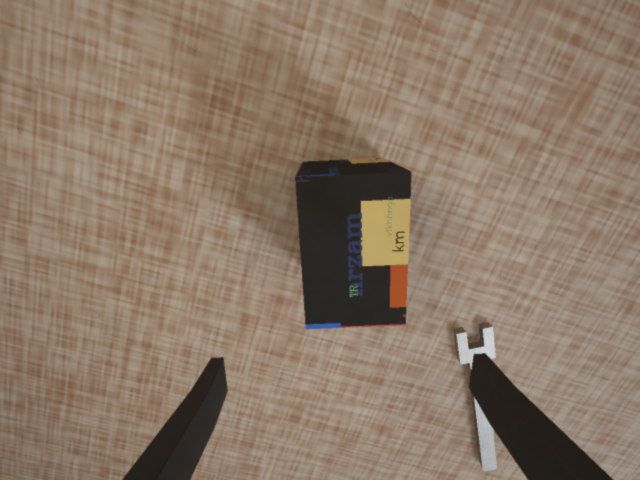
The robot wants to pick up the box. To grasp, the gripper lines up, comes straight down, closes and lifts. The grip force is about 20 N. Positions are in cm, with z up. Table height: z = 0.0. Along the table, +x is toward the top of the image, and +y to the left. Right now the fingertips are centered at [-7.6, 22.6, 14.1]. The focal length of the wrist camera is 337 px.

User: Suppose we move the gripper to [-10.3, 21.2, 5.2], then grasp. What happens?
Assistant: The fingers miss it, and close on air.

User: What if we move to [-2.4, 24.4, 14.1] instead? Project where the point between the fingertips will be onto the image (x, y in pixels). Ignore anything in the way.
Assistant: [303, 262]

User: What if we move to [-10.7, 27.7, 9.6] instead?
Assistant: [254, 363]

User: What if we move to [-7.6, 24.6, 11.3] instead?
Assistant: [304, 334]

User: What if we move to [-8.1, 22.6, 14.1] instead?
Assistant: [347, 382]
